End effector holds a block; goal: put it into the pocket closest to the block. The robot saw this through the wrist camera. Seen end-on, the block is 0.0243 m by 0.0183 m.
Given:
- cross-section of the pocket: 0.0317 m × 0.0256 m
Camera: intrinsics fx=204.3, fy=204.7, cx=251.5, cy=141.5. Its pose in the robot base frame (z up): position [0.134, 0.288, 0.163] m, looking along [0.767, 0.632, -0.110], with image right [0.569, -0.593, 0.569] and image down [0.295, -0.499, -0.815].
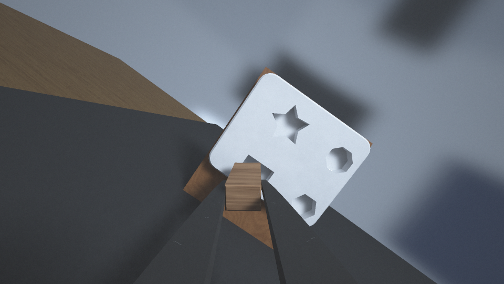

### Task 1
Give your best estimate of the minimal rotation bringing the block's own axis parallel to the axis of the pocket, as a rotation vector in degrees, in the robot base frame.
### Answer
[-2, 2, 0]
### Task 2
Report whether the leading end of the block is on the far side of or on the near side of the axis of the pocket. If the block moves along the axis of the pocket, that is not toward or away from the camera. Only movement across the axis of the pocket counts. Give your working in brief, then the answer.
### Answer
Tip at (247, 171), pocket at (254, 173)
Gap along the axis ≈ 11.0 mm
Pushed straight in, it lands at (248, 168)
Its miss has a component of 4.4 px to the near side
Scale that way ≈ 0.97 px/mm
Offset = 4.4 / 0.97 = 4.5 mm
Answer: near side
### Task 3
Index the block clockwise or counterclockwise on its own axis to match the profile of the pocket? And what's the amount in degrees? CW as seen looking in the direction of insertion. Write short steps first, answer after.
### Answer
Across its tip, its midline runs from (236, 171) to (259, 171)
Matched to the pocket, that would run from (238, 165) to (257, 178)
So it's rolled about 35° counterclockwise
Answer: clockwise, 35 deg
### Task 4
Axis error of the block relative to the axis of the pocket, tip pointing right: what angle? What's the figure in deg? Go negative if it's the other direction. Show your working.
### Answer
Tip at (247, 171)
50 mm back along its center line: (243, 193)
If it were straight, that would be at (245, 190)
The difference has a component of 0.9 px left
At about 1.42 px/mm, that's 0.9 / 1.42 = 0.6 mm
Its back end leans asin(0.6 / 50) = 1° that way, so its tip points right
Answer: +1
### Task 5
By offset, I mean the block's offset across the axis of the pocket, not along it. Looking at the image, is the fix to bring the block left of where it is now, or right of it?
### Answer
The fix is to bring it right.
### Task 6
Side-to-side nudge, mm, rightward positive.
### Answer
6.4 mm
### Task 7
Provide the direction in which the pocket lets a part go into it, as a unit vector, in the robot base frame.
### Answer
[0.74, 0.68, 0.00]
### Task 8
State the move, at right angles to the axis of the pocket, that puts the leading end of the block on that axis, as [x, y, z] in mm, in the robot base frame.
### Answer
[5.3, -5.7, -0.6]
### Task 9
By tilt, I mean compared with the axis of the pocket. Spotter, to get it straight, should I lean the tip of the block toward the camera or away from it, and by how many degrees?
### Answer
Away from the camera, 2°
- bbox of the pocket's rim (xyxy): [234, 154, 274, 192]
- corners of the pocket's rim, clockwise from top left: (248, 154), (274, 172), (259, 192), (234, 175)
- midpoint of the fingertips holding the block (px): (244, 182)
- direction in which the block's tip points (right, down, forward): [0.03, -0.16, 0.99]
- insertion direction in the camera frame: [0.02, -0.12, 0.99]
